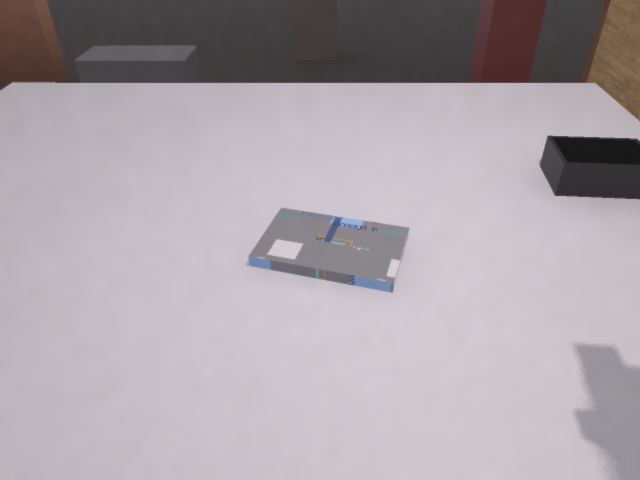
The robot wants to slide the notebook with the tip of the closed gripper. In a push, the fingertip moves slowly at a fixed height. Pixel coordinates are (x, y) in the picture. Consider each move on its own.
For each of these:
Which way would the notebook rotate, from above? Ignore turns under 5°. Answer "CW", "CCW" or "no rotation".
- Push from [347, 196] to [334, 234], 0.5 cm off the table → no rotation
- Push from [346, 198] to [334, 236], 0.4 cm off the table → no rotation
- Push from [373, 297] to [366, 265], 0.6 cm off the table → CCW
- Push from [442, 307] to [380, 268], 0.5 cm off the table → no rotation
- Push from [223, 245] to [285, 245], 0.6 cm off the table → no rotation
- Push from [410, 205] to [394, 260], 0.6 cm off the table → CW
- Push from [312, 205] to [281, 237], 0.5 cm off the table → CCW
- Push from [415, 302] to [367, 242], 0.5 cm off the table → CCW
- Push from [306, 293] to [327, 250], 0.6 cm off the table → no rotation
